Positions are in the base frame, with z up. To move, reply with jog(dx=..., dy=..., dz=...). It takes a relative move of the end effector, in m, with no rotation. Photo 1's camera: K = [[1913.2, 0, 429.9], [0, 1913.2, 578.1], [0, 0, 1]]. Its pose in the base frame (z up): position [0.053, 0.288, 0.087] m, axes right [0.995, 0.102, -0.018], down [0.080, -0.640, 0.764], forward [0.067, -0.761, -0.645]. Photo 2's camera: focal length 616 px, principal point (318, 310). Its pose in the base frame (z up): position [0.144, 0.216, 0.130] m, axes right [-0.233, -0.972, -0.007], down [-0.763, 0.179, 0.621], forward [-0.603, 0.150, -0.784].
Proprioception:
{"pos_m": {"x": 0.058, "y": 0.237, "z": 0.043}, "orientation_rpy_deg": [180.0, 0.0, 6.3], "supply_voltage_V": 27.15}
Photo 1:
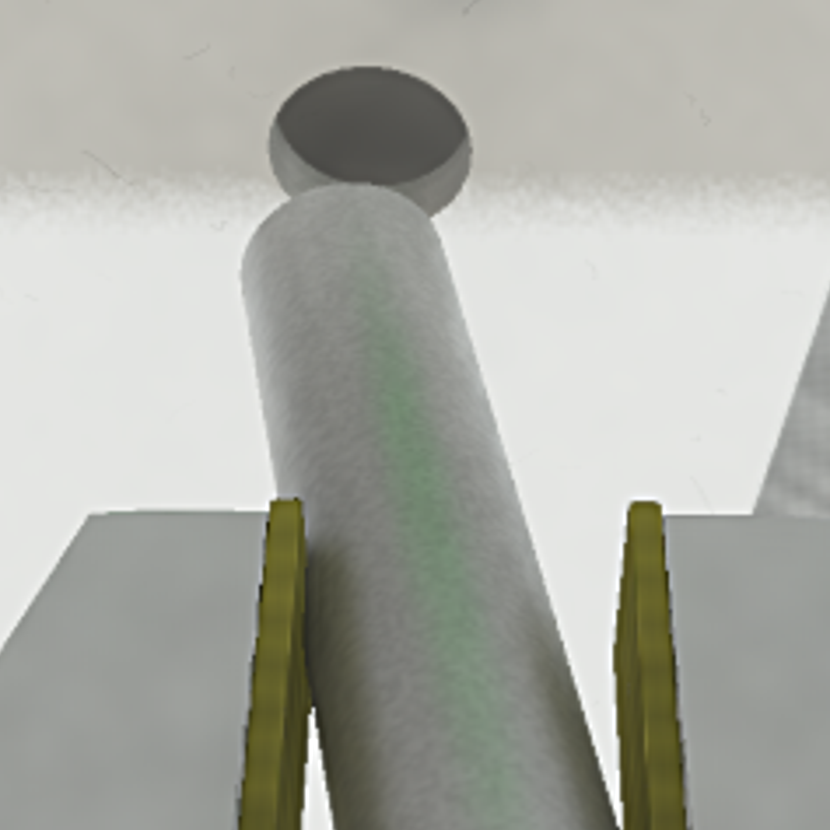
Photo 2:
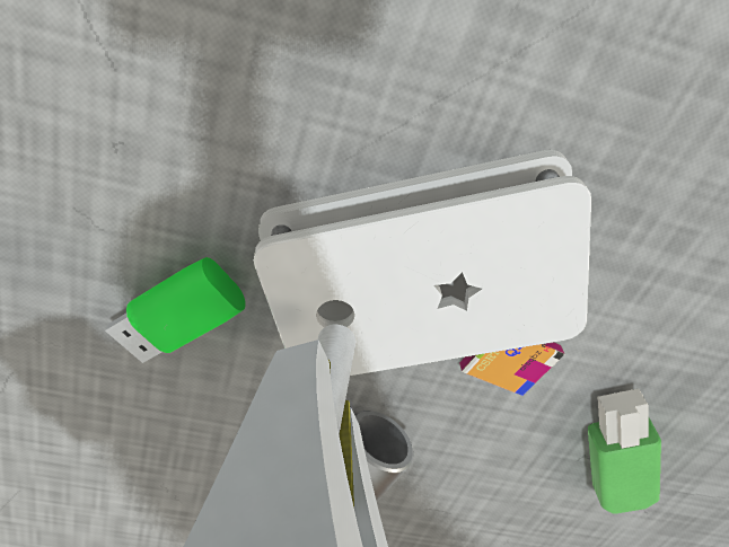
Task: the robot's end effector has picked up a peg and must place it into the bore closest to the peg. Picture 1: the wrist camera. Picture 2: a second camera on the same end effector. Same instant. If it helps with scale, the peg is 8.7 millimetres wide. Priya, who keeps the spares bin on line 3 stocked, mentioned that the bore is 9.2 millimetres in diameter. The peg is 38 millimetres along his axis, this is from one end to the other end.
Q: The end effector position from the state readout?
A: {"x": 0.058, "y": 0.237, "z": 0.043}
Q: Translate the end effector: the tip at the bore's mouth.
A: jog(dx=0.001, dy=0.000, dz=-0.008)
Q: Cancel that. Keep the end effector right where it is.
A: jog(dx=0.000, dy=0.000, dz=0.000)
